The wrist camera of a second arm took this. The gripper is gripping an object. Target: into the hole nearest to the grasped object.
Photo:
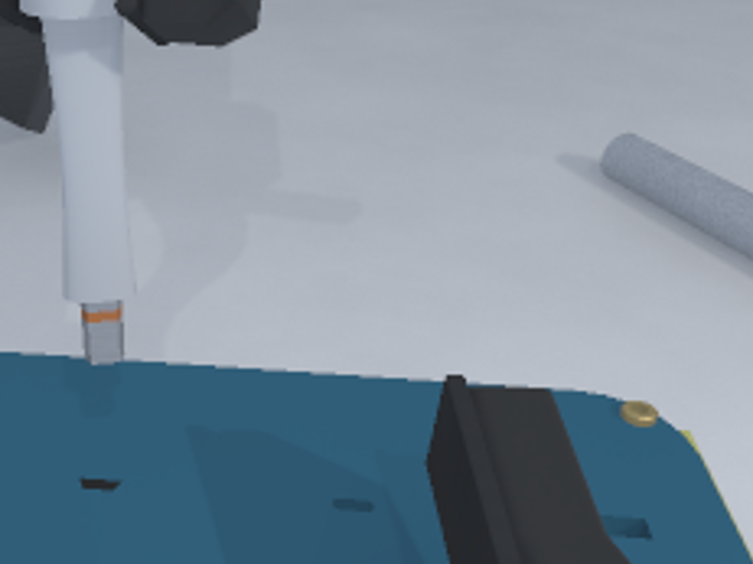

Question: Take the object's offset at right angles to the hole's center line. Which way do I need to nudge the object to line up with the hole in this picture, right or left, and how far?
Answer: Left, 1.2 mm
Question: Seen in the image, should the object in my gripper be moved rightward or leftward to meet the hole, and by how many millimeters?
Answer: Leftward, 1.2 mm
